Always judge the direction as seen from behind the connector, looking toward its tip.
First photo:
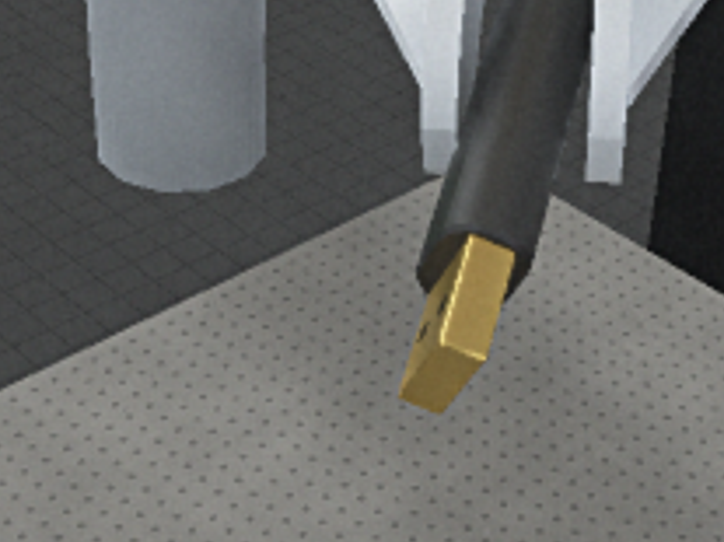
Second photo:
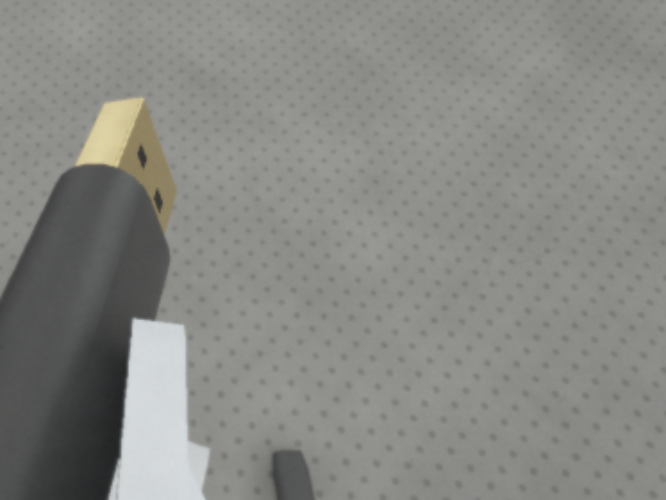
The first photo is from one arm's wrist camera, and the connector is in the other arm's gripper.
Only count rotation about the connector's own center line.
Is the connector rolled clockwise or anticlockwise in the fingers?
anticlockwise
